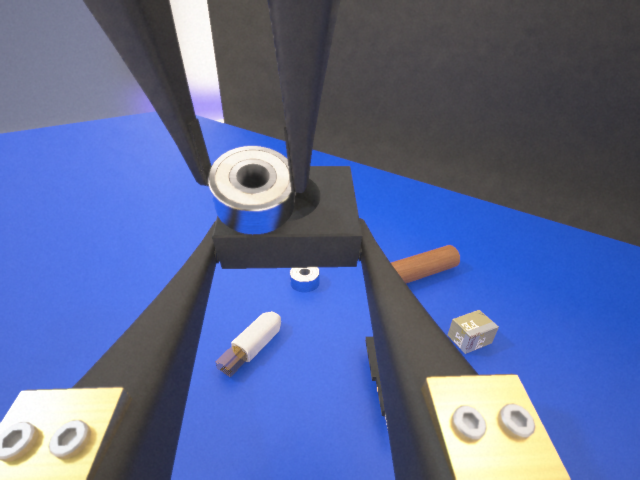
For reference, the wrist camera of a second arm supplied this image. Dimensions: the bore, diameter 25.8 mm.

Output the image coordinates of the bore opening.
[283, 195]
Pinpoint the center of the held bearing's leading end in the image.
[255, 201]
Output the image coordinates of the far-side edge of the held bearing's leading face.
[253, 172]
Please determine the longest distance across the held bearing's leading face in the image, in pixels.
80
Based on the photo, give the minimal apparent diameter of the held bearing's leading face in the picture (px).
62
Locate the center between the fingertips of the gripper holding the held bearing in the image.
[251, 185]
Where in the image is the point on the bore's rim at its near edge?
[287, 221]
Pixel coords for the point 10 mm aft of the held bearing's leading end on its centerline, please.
[253, 179]
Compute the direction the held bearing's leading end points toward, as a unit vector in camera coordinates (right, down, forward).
[-0.11, 0.53, 0.84]
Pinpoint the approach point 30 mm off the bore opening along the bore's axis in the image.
[276, 110]
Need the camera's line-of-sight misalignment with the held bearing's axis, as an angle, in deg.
39
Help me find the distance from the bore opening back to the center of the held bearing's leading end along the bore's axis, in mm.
3.9
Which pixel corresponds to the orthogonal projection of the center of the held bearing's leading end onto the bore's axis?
[282, 186]
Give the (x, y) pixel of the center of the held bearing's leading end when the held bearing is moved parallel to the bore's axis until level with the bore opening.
[256, 210]
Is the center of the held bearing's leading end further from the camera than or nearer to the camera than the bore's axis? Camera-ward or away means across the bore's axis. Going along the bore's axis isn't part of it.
nearer
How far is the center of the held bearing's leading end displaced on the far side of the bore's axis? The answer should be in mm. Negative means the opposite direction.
-6.2
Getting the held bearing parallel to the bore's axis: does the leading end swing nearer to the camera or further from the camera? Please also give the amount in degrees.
10° nearer
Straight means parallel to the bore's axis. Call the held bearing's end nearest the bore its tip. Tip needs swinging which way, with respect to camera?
Toward the camera.
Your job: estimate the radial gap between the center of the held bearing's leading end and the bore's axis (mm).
11.1
